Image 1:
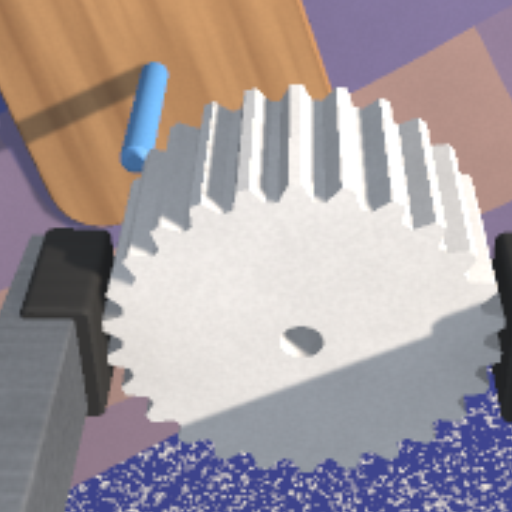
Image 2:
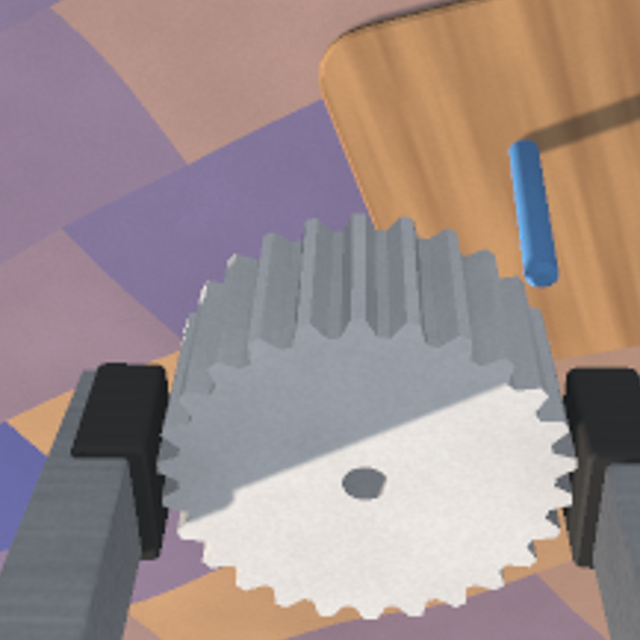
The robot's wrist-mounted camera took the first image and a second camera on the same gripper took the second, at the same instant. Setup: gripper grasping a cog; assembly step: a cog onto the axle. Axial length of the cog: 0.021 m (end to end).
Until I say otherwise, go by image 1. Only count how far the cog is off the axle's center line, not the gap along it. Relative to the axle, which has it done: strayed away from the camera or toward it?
toward
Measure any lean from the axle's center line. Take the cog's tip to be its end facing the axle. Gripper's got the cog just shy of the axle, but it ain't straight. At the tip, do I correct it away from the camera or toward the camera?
Away
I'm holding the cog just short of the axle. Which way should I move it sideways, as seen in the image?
Left.
